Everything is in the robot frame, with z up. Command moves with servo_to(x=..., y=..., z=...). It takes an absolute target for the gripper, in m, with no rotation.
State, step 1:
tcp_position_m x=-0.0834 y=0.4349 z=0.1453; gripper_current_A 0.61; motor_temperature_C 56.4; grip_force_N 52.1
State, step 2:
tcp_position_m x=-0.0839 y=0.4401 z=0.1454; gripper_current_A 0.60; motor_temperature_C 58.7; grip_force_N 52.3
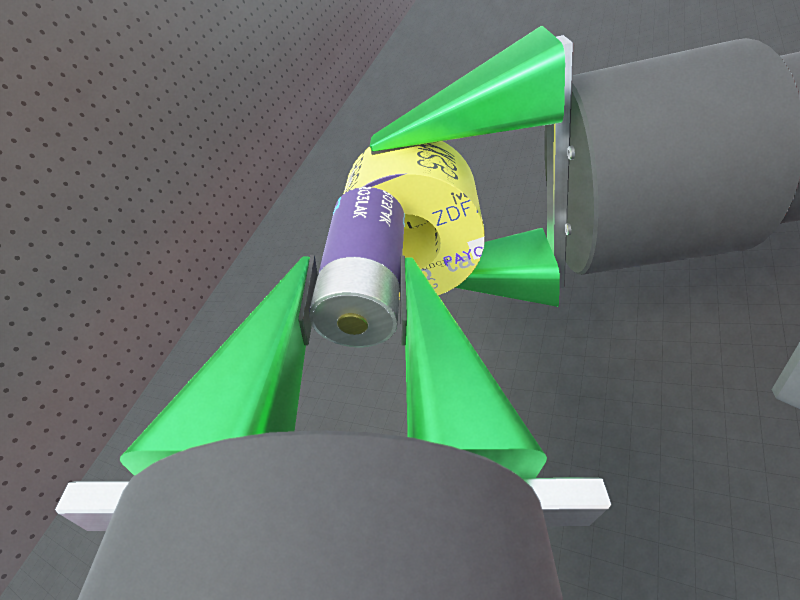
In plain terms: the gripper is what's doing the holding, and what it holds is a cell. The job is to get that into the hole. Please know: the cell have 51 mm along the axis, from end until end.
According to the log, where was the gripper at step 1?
x=-0.0834 y=0.4349 z=0.1453
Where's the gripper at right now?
x=-0.0839 y=0.4401 z=0.1454
